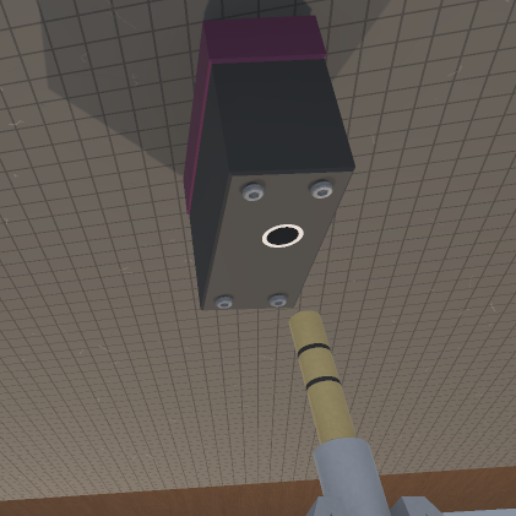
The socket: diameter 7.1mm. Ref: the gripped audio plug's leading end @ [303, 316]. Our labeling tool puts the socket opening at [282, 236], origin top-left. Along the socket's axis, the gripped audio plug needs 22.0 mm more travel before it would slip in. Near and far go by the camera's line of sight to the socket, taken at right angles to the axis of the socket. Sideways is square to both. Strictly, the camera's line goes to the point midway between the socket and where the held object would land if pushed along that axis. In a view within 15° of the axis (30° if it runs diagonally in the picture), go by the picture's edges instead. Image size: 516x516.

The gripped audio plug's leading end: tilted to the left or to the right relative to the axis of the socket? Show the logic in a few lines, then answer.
Leading end at [303, 316]
30 mm back along its center line: [341, 450]
If it were straight, that would be at [333, 461]
The difference has a component of 9.4 px to the right
At about 5.86 px/mm, that's 9.4 / 5.86 = 1.6 mm
Its back end leans asin(1.6 / 30) = 3° that way, so its leading end points to the left
=> left

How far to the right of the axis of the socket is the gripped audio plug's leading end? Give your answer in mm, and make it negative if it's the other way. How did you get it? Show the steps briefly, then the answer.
Leading end at [303, 316], socket at [282, 236]
Gap along the axis ≈ 22.0 mm
Pushed straight in, it lands at [285, 228]
Its miss has a component of 4.4 px to the right
Scale that way ≈ 4.68 px/mm
Offset = 4.4 / 4.68 = 0.9 mm
=> 0.9

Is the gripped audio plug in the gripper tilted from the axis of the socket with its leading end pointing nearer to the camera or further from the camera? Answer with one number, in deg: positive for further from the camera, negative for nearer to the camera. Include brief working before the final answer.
If it were straight, the gripped audio plug would be seen about 63° from end-on
It's seen about 54° from end-on
Its back end leans 63 - 54 = 9° nearer to the camera, so its leading end points further from the camera
=> 9

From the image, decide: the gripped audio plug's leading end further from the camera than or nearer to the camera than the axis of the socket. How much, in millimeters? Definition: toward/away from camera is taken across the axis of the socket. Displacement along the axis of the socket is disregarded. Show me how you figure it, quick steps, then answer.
Leading end at [303, 316], socket at [282, 236]
Gap along the axis ≈ 22.0 mm
Pushed straight in, it lands at [285, 228]
Its miss has a component of 6.4 px nearer to the camera
Scale that way ≈ 2.48 px/mm
Offset = 6.4 / 2.48 = 2.6 mm
=> nearer, 2.6 mm
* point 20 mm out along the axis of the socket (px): [298, 314]
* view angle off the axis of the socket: 57°
